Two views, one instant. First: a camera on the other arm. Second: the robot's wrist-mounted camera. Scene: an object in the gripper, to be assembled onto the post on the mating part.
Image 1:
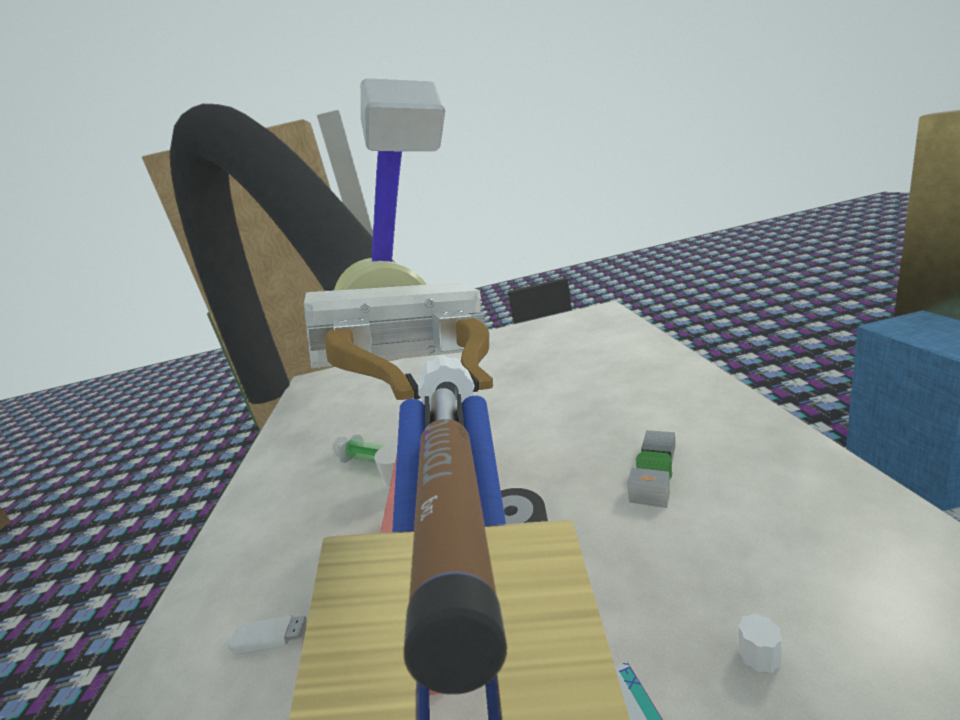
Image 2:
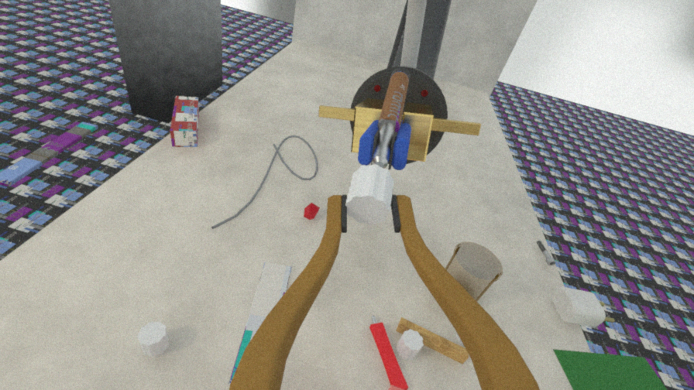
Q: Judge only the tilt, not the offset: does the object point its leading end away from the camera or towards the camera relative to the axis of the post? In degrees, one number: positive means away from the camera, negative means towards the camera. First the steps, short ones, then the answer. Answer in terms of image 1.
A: Leading end at (446, 393)
10 mm back along its center line: (445, 385)
If it were straight, that would be at (446, 383)
The difference has a component of 1.6 px away from the camera
At about 2.88 px/mm, that's 1.6 / 2.88 = 0.6 mm
Its back end leans asin(0.6 / 10) = 3° that way, so its leading end points towards the camera
Final answer: -3
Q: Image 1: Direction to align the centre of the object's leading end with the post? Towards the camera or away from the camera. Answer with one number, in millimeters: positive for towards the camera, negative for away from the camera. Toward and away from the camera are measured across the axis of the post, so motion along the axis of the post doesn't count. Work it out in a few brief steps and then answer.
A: Image 1: leading end at (446, 393), post at (442, 398)
Image 2: leading end at (373, 179), post at (379, 165)
Let g be the gap along the axis, d the offset away from image 1's camera, and s the offset to the right in image 1
s ≈ 1.3 mm
In image 1 it looks 1.6 mm out along the axis: 0.32 g - 0.95 d + 0.01 s = 1.6
In image 2 it looks 6.4 mm out along the axis: 0.64 g + 0.77 d + 0.08 s = 6.4
Solving: g = 8.4 mm, d = 1.2 mm
Final answer: 1.2
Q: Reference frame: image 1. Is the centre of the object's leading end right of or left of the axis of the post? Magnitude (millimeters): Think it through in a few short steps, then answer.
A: Leading end at (446, 393), post at (442, 398)
Gap along the axis ≈ 8.5 mm
Pushed straight on, it lands at (447, 401)
Its miss has a component of 4.4 px right
Scale that way ≈ 3.4 px/mm
Offset = 4.4 / 3.4 = 1.3 mm
Final answer: Right, 1.3 mm
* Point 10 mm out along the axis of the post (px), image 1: (442, 388)
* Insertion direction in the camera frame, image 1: [0.06, 0.23, -0.97]
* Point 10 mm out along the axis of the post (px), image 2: (375, 179)
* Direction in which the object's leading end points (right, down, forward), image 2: [0.19, -0.73, 0.66]
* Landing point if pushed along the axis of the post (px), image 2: (376, 166)
